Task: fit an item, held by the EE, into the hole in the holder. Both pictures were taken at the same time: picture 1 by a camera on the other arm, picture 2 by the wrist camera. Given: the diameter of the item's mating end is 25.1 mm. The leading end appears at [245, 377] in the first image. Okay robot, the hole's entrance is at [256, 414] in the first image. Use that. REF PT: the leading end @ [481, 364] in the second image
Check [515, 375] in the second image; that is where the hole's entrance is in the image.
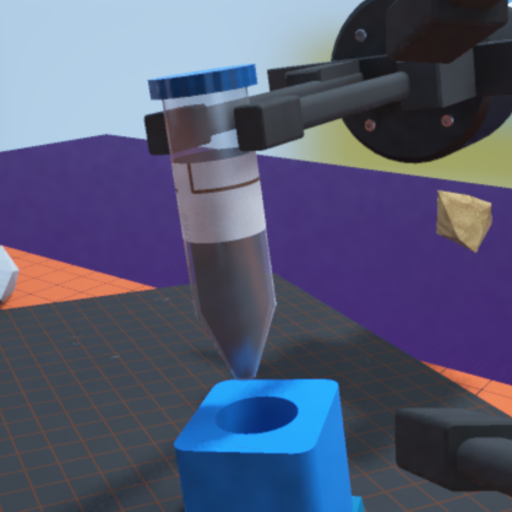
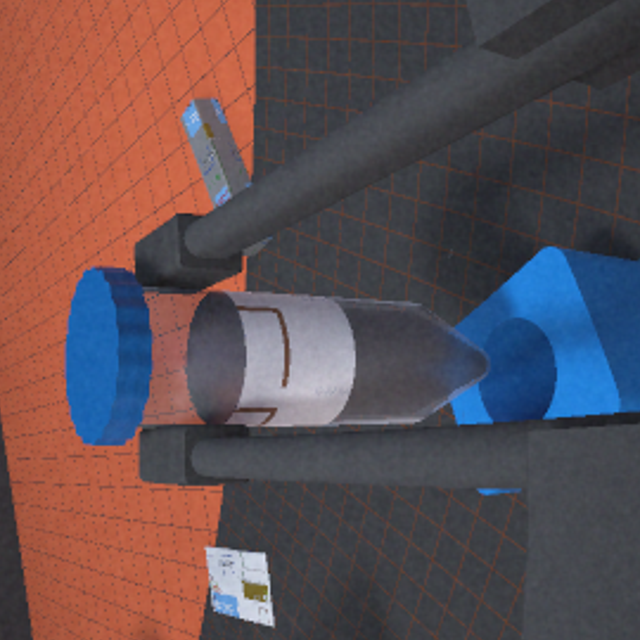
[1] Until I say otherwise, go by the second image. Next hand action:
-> Shift the item 2 mm toward the bottom of the picture. Then guide it straight in.
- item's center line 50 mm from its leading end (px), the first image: [222, 221]
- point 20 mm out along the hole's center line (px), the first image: [247, 354]
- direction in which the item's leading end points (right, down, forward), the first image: [0.15, 0.97, 0.21]
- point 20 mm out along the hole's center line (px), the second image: [458, 374]
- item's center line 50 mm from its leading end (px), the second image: [305, 360]
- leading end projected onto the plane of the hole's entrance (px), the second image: [515, 365]
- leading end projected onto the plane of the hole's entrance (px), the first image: [250, 413]
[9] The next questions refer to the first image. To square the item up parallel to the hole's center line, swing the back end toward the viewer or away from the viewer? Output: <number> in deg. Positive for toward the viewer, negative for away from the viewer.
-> 0
